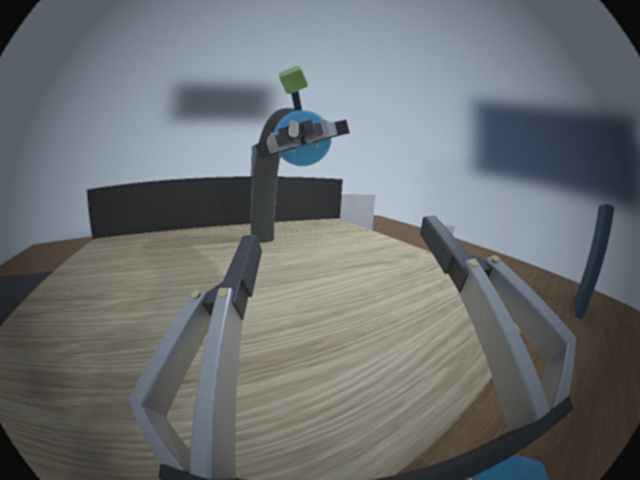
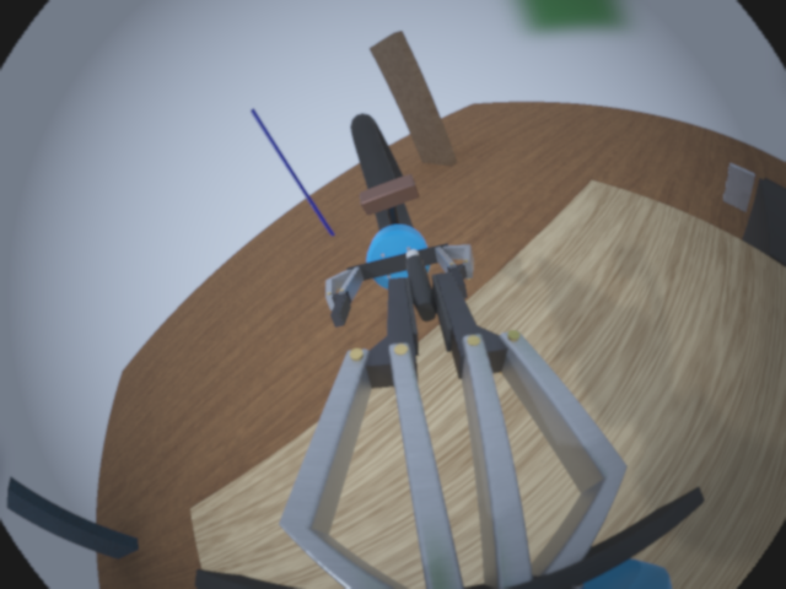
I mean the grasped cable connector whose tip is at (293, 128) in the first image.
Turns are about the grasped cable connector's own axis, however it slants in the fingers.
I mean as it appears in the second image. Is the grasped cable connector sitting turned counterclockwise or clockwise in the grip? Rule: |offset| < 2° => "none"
counterclockwise
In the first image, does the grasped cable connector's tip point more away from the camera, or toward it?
toward
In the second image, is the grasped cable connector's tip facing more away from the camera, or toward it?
away
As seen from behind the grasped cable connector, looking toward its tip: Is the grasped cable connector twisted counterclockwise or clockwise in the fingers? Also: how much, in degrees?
counterclockwise, 18°
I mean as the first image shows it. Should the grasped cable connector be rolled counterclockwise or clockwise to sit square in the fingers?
counterclockwise
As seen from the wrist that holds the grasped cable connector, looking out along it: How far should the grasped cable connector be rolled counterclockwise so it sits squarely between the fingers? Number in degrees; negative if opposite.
-18
